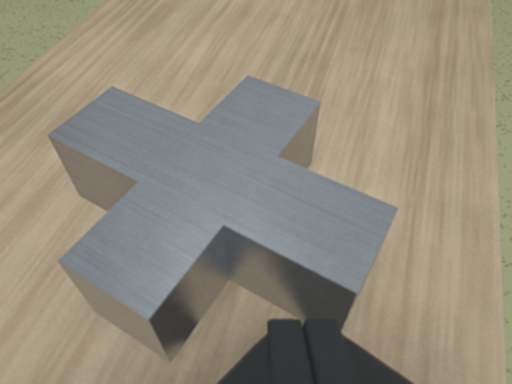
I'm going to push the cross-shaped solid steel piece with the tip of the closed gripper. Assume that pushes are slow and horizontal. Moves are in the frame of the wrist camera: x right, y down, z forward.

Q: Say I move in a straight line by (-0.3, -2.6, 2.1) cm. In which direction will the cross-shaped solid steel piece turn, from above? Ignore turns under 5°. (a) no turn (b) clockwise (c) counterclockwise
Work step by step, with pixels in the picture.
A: The push goes from (301, 348) to (283, 225).
In the picture, it goes mostly up.
The center of mass is at (213, 200). Projected to the push's height, it's at (212, 193).
The push's line passes right of the center of mass.
Pushing up, right of the center of mass, turns it counterclockwise.
Answer: c
